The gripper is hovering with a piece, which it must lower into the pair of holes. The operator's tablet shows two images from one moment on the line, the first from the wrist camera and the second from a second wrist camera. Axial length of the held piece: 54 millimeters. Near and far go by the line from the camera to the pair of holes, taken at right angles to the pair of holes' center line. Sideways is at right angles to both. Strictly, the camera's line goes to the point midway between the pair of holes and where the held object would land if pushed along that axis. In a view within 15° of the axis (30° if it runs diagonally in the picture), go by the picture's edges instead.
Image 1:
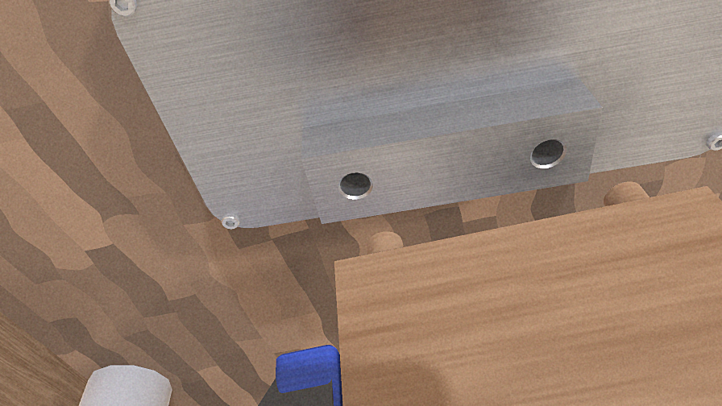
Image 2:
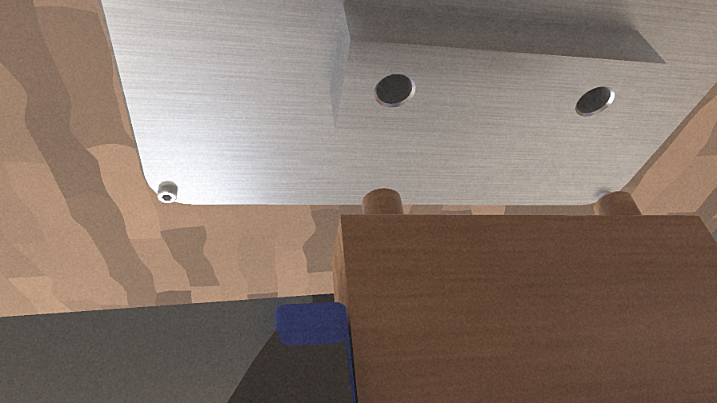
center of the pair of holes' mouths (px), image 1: (450, 170)
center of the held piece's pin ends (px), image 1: (500, 218)
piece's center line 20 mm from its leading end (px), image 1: (537, 300)
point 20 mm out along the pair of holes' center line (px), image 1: (469, 229)
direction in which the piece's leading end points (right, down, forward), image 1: [-0.09, -0.65, 0.75]
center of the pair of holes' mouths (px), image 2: (499, 96)
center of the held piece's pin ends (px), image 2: (500, 199)
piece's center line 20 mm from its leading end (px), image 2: (534, 294)
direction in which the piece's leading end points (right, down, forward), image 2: [-0.10, -0.78, 0.61]
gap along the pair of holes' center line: 23.6 mm
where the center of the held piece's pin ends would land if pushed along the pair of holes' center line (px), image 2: (466, 116)
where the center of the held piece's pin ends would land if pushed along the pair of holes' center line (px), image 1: (472, 147)
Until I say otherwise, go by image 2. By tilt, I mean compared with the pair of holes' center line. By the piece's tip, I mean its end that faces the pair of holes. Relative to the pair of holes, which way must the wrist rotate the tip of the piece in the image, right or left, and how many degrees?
Left, 2.1 degrees
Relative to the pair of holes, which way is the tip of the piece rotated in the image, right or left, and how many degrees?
Right, 2.1 degrees
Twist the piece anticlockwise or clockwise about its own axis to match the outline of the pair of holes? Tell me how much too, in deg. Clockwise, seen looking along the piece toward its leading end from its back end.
1.8 degrees clockwise
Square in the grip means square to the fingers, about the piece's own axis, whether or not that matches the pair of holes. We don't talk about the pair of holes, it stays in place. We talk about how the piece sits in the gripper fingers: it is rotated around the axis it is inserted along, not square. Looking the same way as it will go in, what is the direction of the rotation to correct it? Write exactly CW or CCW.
CCW
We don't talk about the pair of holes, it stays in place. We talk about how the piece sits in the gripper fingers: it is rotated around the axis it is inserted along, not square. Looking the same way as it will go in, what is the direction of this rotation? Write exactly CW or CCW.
CW
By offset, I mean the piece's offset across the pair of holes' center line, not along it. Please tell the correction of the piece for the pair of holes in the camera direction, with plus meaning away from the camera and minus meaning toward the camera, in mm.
-1.2 mm
